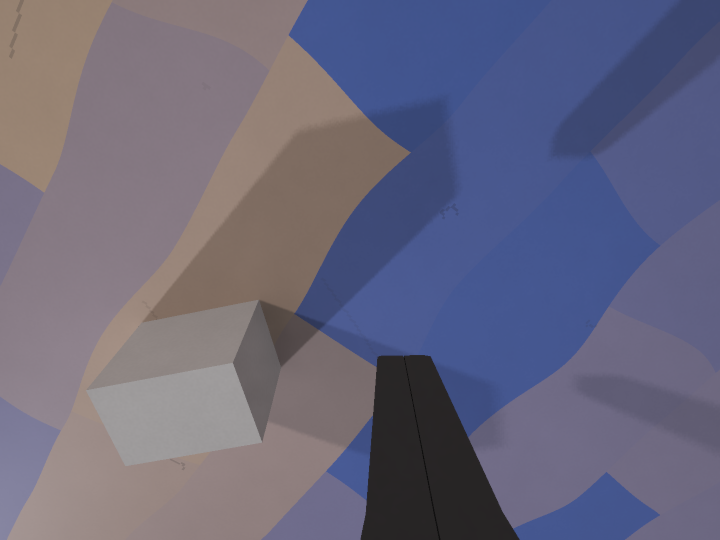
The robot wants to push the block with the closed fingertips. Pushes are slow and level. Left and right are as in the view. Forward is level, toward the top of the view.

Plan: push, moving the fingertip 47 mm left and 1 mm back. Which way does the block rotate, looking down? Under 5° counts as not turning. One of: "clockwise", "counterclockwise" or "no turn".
counterclockwise

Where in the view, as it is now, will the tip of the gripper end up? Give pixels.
(205, 366)

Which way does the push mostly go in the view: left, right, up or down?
left

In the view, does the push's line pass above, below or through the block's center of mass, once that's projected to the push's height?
Above it

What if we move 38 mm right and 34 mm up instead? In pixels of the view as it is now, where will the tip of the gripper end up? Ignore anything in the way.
(635, 475)

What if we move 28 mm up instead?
(415, 449)
